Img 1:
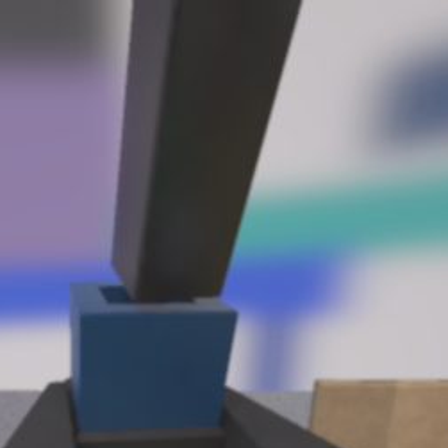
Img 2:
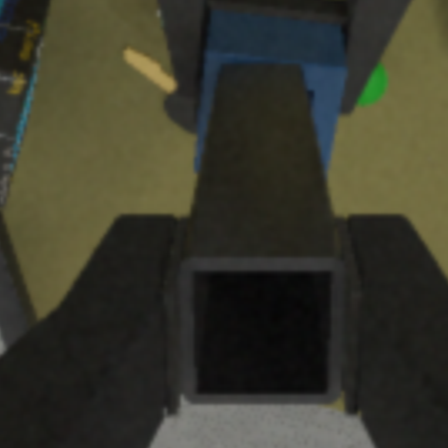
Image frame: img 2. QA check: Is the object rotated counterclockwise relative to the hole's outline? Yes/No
Yes
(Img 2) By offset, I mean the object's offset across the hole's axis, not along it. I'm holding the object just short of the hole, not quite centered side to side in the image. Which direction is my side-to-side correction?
Rightward.
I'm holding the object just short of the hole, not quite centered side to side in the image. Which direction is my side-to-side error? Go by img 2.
Leftward.
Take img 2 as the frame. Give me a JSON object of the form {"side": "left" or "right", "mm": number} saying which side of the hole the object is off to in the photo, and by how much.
{"side": "left", "mm": 1}
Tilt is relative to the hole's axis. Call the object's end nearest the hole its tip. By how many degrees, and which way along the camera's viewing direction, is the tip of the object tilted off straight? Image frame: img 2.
14° away from the camera
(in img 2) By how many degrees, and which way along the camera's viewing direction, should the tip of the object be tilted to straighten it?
14° toward the camera
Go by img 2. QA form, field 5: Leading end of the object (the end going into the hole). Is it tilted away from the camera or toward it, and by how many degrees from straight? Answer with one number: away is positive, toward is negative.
14°
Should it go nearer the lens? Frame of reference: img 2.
No
